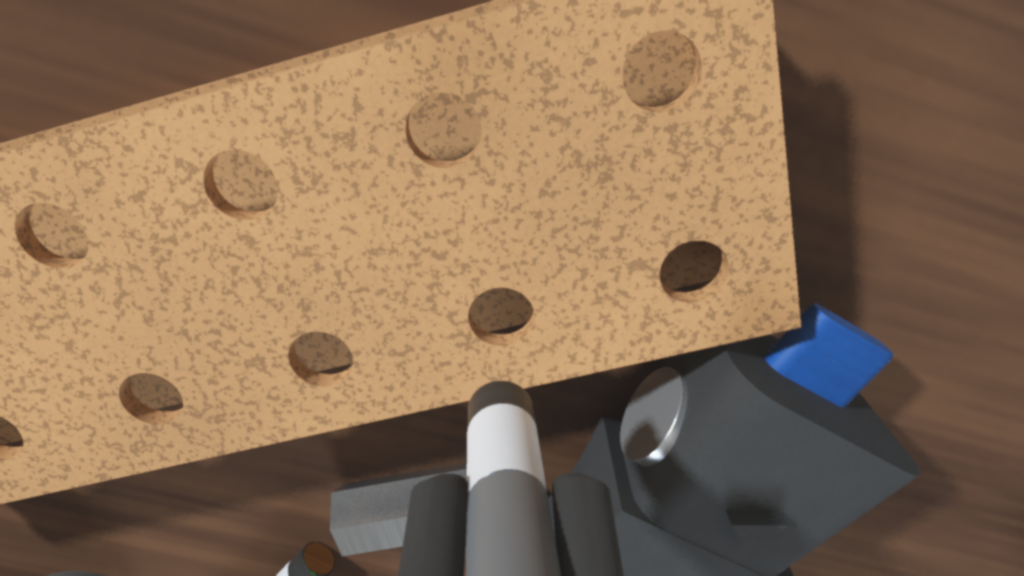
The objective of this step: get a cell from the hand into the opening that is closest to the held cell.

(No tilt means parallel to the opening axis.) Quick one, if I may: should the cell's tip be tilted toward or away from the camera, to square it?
Toward

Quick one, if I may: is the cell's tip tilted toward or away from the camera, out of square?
Away

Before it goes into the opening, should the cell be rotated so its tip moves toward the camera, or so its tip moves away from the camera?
It should be rotated so its tip moves toward the camera.

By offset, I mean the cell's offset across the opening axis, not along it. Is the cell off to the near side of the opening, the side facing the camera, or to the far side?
far

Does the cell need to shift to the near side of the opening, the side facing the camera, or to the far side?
near

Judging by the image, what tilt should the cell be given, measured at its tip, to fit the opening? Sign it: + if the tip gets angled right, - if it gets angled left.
3°

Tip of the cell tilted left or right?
Left
